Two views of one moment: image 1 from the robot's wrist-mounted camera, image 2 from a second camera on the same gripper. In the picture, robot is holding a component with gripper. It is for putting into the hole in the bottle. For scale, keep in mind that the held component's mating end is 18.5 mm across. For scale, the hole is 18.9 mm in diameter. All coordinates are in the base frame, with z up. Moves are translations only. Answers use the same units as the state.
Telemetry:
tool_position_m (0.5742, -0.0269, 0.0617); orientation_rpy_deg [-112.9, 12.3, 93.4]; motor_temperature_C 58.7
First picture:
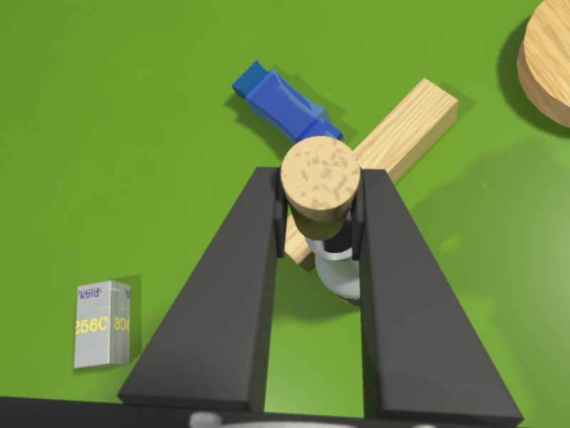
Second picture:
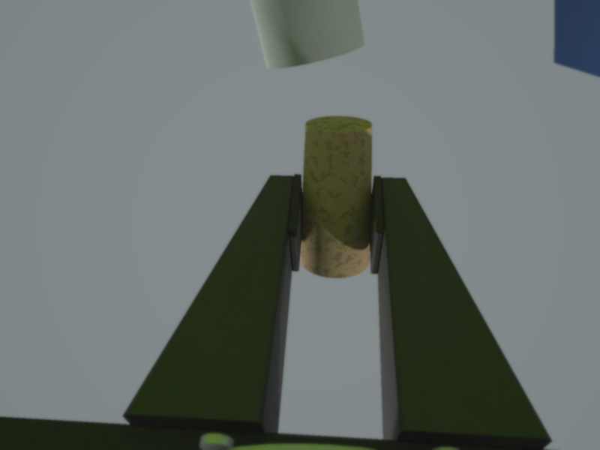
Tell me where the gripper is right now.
(0.5742, -0.0269, 0.0617)
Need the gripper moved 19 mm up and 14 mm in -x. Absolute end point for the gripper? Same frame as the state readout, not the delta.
(0.5602, -0.0269, 0.0807)
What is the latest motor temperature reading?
58.7 C
